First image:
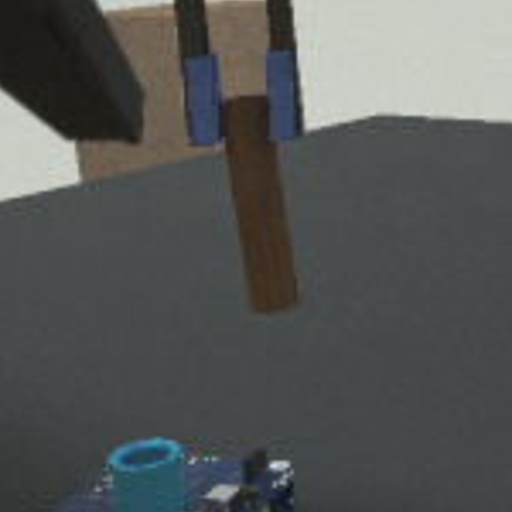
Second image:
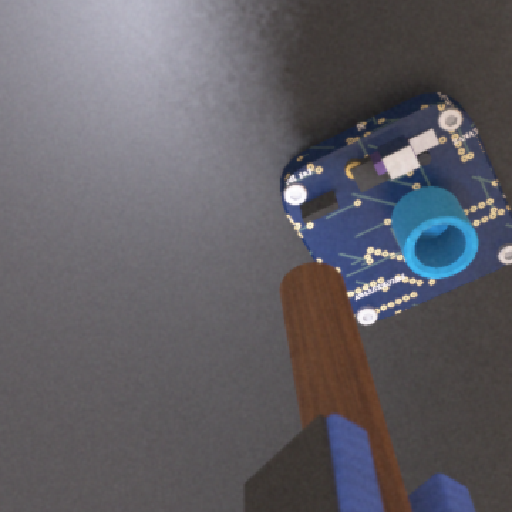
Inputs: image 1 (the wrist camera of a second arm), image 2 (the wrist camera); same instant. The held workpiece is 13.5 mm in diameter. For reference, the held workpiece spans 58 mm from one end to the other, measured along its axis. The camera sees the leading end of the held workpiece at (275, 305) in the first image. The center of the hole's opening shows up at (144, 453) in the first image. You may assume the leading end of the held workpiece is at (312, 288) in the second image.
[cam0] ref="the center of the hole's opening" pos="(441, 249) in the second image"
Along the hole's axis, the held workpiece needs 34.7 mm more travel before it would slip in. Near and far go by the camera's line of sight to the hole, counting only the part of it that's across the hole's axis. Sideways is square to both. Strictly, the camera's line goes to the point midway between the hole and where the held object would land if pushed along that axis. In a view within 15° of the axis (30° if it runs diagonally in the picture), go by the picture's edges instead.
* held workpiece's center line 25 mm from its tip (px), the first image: (261, 218)
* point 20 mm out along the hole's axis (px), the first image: (134, 384)
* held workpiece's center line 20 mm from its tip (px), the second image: (327, 356)
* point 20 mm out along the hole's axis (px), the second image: (464, 296)
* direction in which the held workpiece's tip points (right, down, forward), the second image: [-0.07, -0.50, 0.86]
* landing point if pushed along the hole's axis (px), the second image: (296, 203)
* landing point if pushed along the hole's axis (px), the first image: (289, 422)
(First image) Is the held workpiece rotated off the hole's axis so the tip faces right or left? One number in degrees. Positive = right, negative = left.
2
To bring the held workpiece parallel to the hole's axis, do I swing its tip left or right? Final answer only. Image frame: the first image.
left
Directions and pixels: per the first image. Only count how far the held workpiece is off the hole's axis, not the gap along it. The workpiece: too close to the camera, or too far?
Too far
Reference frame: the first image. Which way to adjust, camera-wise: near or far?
Near.
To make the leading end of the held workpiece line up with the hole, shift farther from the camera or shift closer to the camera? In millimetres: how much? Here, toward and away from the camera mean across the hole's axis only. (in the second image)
27 mm farther
